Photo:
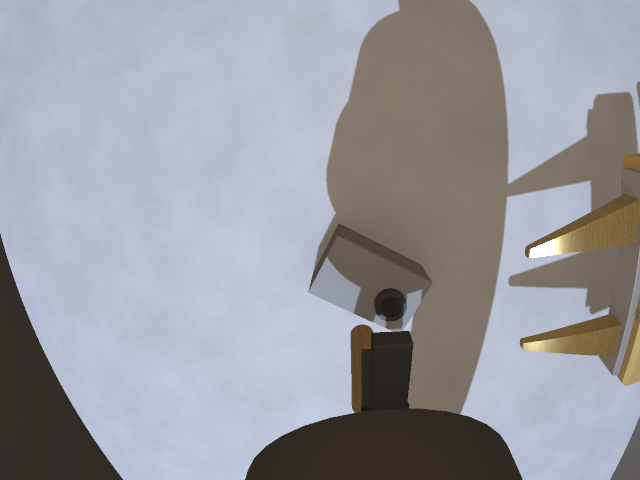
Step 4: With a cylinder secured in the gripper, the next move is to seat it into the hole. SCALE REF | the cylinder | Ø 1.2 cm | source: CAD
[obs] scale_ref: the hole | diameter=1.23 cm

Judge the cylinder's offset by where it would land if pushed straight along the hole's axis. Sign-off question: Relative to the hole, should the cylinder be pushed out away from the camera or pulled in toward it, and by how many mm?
In toward the camera, 10 mm
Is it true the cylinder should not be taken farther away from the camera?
Yes
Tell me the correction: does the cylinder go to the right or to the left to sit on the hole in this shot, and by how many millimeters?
To the right, 17 millimeters
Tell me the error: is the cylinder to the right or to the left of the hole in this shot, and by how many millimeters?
To the left, 17 millimeters
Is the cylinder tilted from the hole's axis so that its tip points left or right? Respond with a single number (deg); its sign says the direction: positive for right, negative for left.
0
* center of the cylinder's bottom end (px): x=361, y=334
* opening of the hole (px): x=391, y=307
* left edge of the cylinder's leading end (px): x=350, y=336
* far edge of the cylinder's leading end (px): x=363, y=344
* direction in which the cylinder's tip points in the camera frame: [0.07, -0.25, 0.97]
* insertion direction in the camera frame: [0.07, -0.25, 0.97]
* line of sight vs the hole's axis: 27 degrees
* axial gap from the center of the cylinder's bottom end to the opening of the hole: 5 mm
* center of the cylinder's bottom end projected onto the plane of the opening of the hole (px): x=361, y=329
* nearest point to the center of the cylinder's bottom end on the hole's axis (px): x=392, y=311
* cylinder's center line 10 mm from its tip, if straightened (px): x=362, y=344
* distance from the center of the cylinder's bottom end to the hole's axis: 20 mm
